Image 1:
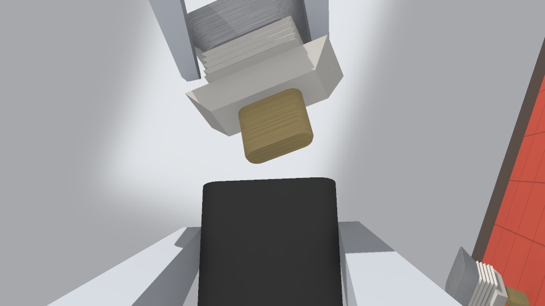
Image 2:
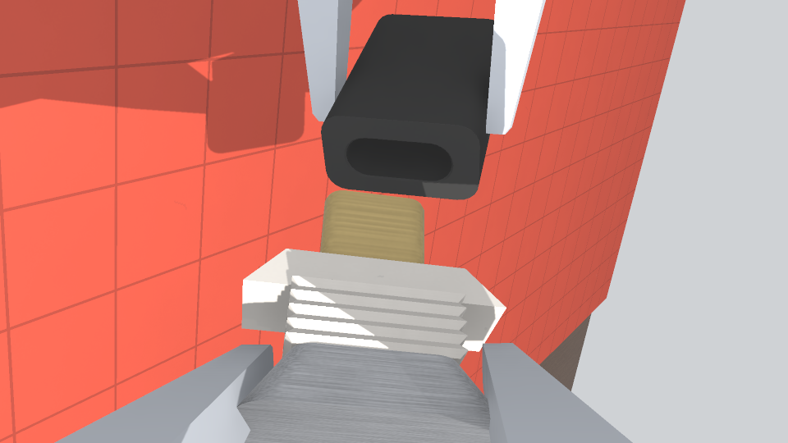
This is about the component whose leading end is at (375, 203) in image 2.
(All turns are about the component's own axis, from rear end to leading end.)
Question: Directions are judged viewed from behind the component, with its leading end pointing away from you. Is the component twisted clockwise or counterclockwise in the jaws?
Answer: clockwise
